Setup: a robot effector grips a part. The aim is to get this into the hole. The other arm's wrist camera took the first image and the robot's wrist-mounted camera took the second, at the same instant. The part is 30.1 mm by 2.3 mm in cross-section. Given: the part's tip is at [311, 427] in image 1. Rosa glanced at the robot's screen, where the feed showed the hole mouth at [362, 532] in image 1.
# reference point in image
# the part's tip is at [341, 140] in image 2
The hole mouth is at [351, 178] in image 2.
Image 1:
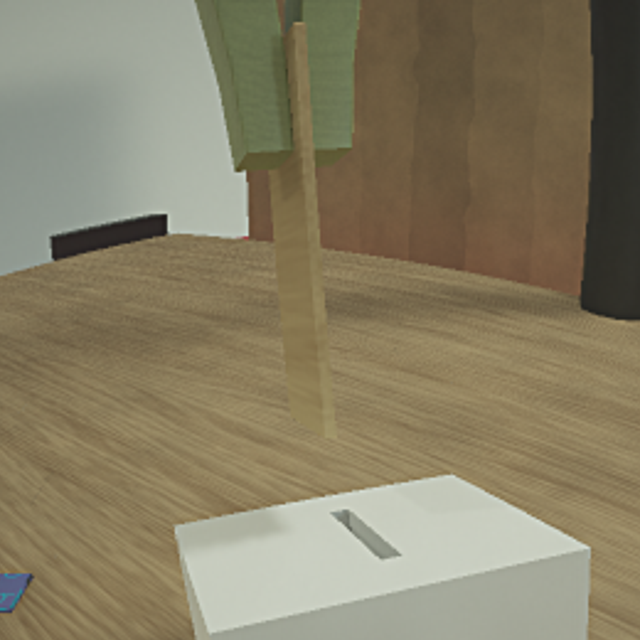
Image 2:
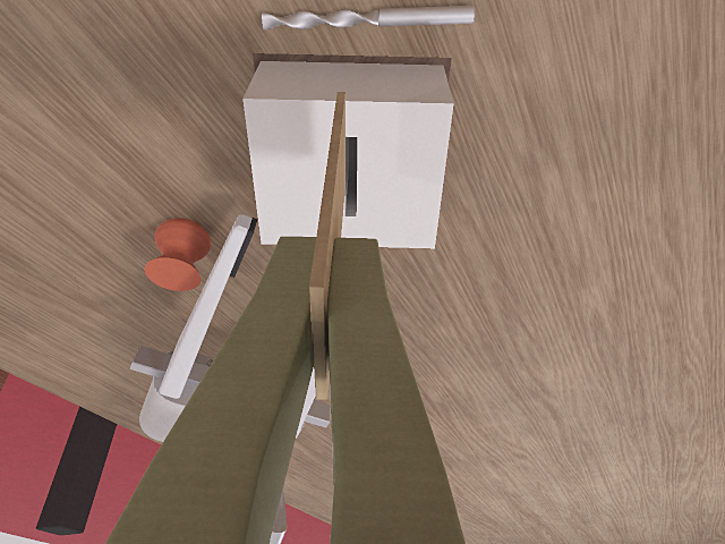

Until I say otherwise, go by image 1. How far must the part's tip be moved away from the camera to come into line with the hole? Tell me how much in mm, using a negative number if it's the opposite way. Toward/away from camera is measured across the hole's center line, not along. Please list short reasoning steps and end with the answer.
Image 1: tip at [311, 427], hole at [362, 532]
Image 2: tip at [341, 140], hole at [351, 178]
Let g be the gap along the axis, d the offset away from image 1's camera, and s the offset to the right in image 1
s ≈ -8.4 mm
In image 1 it looks 23.9 mm out along the axis: 0.94 g + 0.33 d + 0.01 s = 23.9
In image 2 it looks -11.2 mm out along the axis: 0.5 g - 0.85 d + 0.18 s = -11.2
Solving: g = 17.8 mm, d = 21.9 mm
=> -21.9
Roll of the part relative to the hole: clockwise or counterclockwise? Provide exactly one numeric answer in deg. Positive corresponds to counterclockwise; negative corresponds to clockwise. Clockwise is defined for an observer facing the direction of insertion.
0
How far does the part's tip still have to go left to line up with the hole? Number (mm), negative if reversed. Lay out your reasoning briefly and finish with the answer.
Tip at [311, 427], hole at [362, 532]
Gap along the axis ≈ 17.7 mm
Pushed straight in, it lands at [319, 504]
Its miss has a component of 39.9 px left
Scale that way ≈ 4.75 px/mm
Offset = 39.9 / 4.75 = 8.4 mm
=> -8.4
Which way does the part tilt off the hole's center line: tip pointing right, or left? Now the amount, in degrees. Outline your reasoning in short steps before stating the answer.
Tip at [311, 427]
50 mm back along its center line: [291, 197]
If it were straight, that would be at [291, 197]
The difference has a component of 0.0 px right
At about 4.84 px/mm, that's 0.0 / 4.84 = 0.0 mm
Its rear end leans asin(0.0 / 50) = 0° that way
=> 0 deg
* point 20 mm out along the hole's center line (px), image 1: [354, 432]
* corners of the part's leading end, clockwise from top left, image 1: [290, 417], [300, 416], [336, 438], [325, 439]
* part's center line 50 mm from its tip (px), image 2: [331, 238]
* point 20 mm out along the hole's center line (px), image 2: [348, 209]
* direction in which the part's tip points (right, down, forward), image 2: [0.03, -0.64, 0.76]
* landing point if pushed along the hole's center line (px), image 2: [344, 115]
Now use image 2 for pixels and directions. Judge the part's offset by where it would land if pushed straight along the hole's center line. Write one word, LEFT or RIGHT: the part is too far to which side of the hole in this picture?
LEFT
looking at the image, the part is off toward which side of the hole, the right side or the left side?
the left side
